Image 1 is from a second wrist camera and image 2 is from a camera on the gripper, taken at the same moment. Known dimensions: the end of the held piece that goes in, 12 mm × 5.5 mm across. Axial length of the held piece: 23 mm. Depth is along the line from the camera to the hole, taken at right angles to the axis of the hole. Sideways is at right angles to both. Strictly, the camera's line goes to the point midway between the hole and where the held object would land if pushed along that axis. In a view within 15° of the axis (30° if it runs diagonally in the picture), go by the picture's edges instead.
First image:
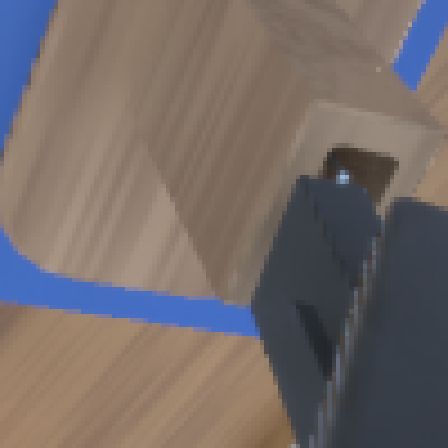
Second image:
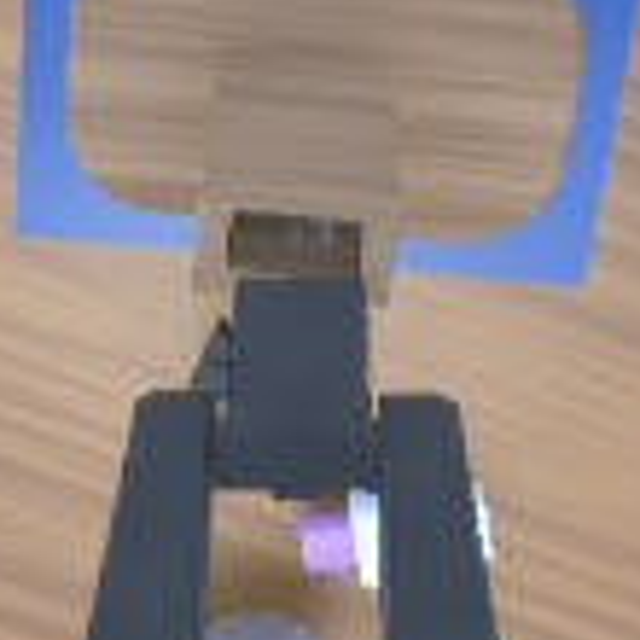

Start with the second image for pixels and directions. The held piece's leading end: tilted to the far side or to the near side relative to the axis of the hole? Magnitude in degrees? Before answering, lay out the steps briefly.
Leading end at [300, 298]
20 mm back along its center line: [297, 440]
If it were straight, that would be at [298, 420]
The difference has a component of 20.6 px to the far side
At about 10.38 px/mm, that's 20.6 / 10.38 = 2.0 mm
Its rear end leans asin(2.0 / 20) = 6° that way, so its leading end points to the near side
Answer: Near side, 6°

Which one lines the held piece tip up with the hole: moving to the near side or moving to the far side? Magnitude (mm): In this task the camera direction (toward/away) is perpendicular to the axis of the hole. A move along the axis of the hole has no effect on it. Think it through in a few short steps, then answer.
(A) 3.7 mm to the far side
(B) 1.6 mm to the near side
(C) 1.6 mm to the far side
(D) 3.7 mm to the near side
The second image: leading end at [300, 298], hole at [296, 245]
The first image: leading end at [305, 247], hole at [334, 220]
Let g be the gap along the axis, d the offset away from the second image's camera, and s the offset to the right in the second image
s ≈ 0.5 mm
In the second image it looks 4.9 mm out along the axis: 0.46 g + 0.89 d = 4.9
In the first image it looks 0.5 mm out along the axis: 0.64 g - 0.56 d + 0.53 s = 0.5
Solving: g = 3.6 mm, d = 3.7 mm
Answer: D
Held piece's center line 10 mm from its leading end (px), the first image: [340, 326]
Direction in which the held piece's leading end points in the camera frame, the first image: [-0.27, -0.50, 0.82]
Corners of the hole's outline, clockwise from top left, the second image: [230, 209], [368, 222], [360, 281], [224, 269]
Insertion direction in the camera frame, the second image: [-0.01, -0.41, 0.91]
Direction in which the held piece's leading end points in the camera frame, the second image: [-0.01, -0.50, 0.87]
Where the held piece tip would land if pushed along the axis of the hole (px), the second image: [301, 280]
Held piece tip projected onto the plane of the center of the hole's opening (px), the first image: [290, 221]
